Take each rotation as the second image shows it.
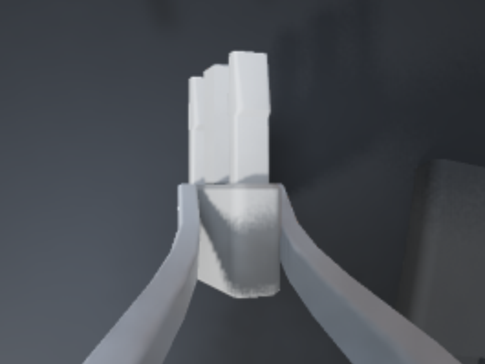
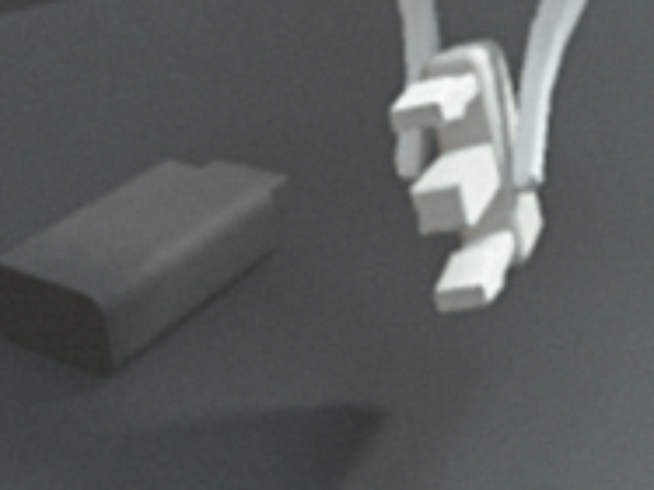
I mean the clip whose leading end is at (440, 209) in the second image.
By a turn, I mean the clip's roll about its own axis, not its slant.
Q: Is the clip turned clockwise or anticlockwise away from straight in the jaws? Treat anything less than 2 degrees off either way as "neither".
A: Anticlockwise
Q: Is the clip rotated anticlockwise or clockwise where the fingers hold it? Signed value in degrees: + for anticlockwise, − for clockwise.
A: 15.4
